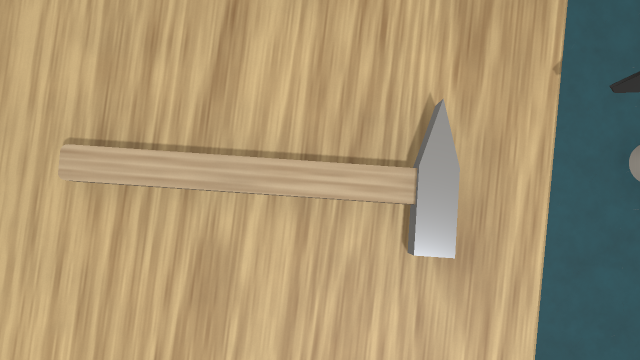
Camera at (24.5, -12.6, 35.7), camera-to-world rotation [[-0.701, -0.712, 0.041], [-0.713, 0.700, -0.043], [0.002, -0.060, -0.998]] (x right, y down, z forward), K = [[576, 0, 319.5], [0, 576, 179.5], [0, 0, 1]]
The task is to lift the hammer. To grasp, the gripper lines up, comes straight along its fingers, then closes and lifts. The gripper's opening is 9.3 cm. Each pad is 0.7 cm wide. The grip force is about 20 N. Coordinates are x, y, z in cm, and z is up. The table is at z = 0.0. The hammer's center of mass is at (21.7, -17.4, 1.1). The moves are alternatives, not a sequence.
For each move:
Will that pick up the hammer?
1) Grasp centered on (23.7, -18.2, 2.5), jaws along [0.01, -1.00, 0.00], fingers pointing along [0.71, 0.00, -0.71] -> No.
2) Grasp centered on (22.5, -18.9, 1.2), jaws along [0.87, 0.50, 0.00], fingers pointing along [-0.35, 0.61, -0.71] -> Yes.
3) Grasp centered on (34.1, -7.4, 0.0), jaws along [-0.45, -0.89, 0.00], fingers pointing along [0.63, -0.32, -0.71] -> No.
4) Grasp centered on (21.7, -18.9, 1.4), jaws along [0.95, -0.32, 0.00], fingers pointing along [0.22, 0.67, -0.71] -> Yes.
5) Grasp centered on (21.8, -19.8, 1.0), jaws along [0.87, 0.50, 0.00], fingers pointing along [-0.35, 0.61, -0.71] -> Yes.
